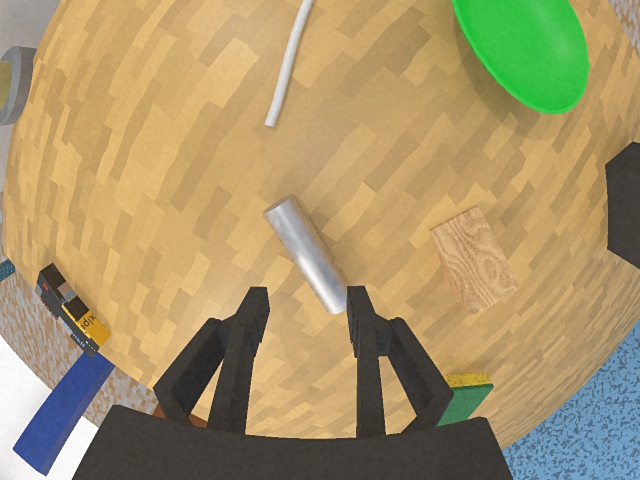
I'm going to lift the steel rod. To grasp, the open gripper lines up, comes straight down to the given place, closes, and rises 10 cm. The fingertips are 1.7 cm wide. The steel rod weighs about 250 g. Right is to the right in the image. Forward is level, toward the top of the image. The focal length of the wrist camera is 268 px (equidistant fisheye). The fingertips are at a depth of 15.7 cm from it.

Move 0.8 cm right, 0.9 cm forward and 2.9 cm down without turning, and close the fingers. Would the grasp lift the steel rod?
Yes

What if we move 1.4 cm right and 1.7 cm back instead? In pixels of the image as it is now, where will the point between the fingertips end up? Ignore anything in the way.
(330, 321)
